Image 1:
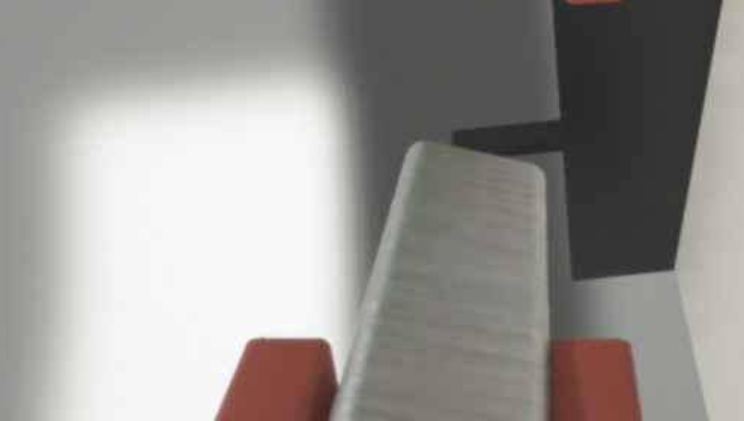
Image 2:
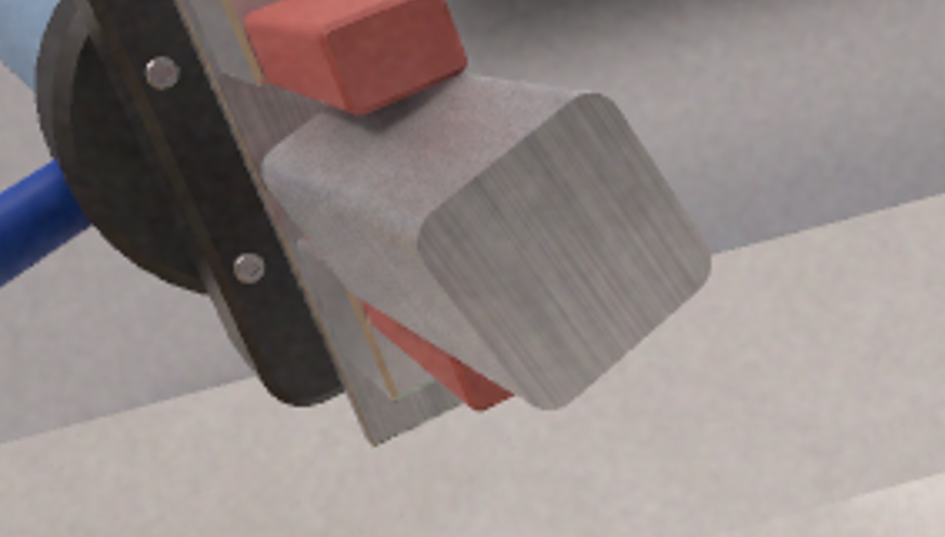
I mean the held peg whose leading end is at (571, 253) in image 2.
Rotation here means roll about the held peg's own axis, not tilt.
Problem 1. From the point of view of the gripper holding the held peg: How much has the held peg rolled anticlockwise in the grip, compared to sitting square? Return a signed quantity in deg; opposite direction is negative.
-14.2
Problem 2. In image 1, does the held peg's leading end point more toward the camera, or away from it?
away
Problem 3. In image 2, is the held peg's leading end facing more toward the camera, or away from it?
toward
